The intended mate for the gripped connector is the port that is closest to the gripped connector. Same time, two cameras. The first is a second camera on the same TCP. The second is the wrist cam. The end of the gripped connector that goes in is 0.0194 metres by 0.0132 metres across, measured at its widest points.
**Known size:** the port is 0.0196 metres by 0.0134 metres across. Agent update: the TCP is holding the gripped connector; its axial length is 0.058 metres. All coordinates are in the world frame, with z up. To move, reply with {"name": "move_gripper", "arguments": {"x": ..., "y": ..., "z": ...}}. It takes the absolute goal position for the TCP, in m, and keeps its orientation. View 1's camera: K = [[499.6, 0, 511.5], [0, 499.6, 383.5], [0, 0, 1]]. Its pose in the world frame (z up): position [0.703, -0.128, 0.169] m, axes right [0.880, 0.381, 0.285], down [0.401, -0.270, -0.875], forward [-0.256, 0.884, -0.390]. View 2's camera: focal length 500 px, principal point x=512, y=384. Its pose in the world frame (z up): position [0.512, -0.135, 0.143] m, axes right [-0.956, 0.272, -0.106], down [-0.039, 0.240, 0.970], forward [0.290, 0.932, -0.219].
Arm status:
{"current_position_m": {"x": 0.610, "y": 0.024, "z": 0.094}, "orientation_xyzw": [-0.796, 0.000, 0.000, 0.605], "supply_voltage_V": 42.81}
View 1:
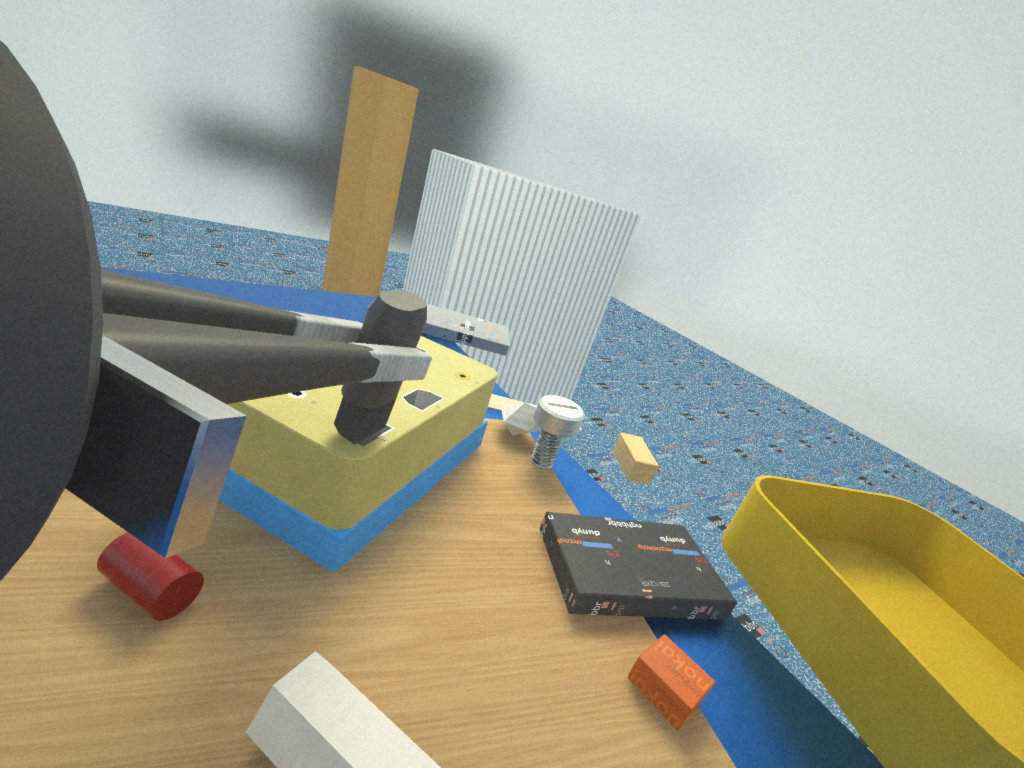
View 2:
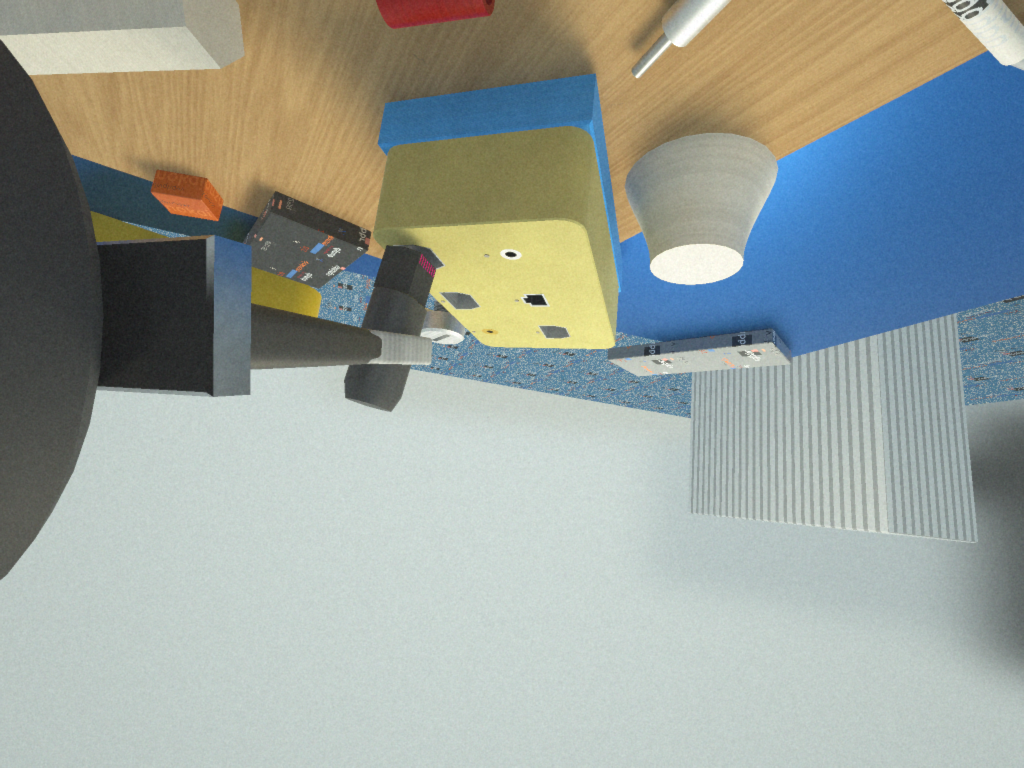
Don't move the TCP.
{"name": "move_gripper", "arguments": {"x": 0.610, "y": 0.024, "z": 0.094}}
